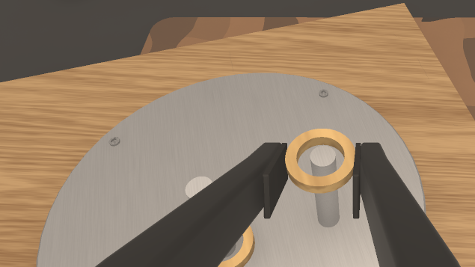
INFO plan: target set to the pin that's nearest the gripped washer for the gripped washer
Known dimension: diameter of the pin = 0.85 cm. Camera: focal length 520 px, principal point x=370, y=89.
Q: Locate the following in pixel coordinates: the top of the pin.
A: x=322, y=155
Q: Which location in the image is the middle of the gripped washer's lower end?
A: x=321, y=163
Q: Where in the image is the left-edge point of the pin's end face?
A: x=310, y=157
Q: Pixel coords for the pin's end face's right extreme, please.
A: x=335, y=154
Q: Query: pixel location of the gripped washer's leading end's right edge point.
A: x=355, y=160
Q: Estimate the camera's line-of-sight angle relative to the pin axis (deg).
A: 36
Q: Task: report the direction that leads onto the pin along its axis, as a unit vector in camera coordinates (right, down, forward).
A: [-0.01, 0.68, 0.73]
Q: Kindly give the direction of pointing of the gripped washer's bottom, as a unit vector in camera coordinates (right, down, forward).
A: [-0.01, 0.68, 0.73]
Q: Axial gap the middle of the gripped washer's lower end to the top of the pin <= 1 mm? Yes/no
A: Yes
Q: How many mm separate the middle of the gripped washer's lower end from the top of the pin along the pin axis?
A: 0.2 mm
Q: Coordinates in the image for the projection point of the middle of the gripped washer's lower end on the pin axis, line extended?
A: x=322, y=155
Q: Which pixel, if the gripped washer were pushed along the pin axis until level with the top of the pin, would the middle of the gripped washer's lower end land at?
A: x=321, y=164
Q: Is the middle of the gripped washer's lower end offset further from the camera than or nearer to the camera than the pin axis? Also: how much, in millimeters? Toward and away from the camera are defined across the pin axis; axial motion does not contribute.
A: 3.3 mm nearer
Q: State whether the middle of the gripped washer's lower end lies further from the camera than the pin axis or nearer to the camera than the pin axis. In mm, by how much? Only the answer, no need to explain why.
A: 3.3 mm nearer
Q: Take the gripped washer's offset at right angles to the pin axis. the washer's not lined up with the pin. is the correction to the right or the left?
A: to the right
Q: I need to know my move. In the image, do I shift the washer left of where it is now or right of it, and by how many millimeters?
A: Right of it, 0.8 mm
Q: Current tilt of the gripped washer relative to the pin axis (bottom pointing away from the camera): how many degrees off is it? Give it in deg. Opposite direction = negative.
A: 0
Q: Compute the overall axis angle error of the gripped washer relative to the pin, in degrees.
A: 0
